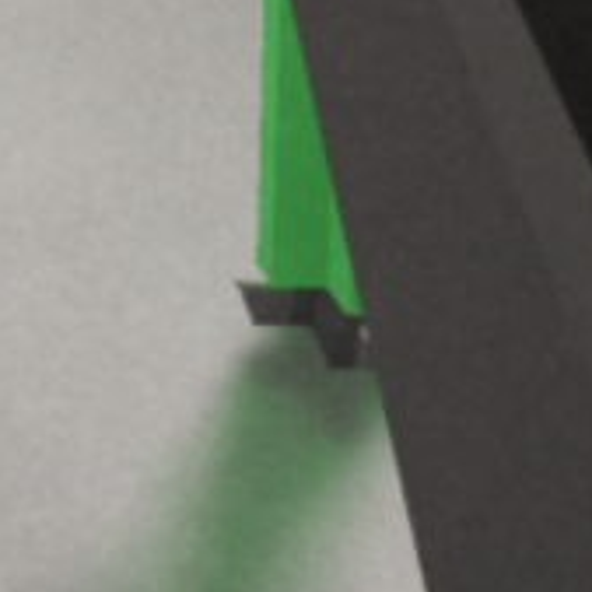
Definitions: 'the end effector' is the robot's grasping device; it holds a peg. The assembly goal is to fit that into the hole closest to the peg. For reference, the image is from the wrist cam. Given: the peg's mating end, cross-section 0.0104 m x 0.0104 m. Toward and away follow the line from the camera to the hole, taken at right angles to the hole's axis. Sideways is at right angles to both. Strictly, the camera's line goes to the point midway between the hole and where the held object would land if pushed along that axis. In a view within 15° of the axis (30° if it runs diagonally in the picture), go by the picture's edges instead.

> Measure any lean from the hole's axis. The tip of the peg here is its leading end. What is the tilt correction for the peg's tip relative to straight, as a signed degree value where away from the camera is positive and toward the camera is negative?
+15°

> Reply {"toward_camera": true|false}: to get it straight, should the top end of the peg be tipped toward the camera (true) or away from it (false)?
{"toward_camera": true}

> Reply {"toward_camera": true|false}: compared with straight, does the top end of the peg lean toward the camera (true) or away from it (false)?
{"toward_camera": false}

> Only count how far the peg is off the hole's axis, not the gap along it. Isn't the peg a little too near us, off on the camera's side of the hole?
Yes

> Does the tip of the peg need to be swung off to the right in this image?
No.
